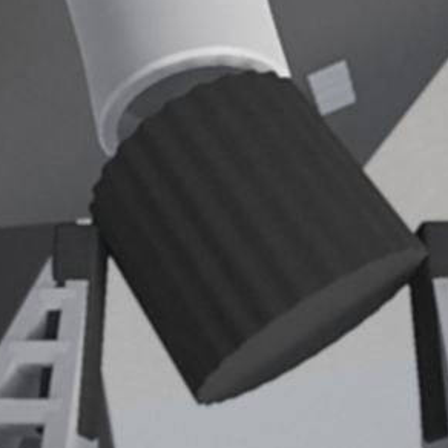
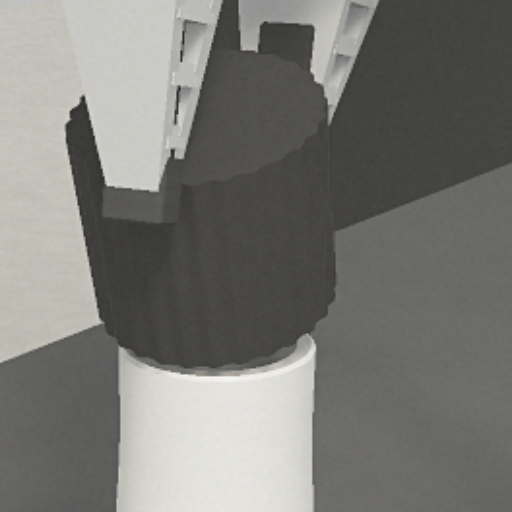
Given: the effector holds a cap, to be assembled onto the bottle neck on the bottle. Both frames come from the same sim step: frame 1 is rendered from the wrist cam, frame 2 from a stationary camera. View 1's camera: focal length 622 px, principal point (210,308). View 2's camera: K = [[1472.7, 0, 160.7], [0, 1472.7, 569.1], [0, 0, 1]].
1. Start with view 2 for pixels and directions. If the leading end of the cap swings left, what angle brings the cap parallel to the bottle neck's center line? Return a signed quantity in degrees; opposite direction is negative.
+6

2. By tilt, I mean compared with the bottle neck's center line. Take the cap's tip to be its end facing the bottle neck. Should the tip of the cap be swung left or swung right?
It should be swung left.

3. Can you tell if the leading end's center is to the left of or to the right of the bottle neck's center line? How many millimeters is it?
Left, 0.2 mm

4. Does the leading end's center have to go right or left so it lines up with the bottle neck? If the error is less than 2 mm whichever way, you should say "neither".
neither

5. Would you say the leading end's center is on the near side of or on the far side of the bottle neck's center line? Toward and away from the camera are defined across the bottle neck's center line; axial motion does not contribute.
Far side

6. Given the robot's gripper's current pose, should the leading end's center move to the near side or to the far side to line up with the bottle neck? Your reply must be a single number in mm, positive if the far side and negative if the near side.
-1.5

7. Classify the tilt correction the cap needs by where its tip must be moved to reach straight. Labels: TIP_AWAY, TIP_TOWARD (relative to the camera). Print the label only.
TIP_TOWARD

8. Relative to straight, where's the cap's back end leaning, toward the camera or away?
It's leaning toward the camera.
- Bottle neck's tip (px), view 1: (198,124)
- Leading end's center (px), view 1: (199,168)
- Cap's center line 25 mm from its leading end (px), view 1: (292,305)
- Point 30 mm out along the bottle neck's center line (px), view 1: (245,308)
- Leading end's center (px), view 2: (216,292)
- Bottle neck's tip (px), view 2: (217,341)
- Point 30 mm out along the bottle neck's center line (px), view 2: (220,140)
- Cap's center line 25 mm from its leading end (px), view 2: (198,143)
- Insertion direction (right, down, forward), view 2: [0.00, 0.87, 0.49]
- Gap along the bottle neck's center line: 7.1 mm
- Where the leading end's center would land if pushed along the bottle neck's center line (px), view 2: (215,337)
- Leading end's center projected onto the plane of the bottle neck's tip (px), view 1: (190,128)

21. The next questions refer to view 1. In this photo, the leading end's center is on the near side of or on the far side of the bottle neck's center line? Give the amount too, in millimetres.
Far side, 0.7 mm

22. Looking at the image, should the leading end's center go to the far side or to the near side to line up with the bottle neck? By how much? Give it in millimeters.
Near side, 0.7 mm
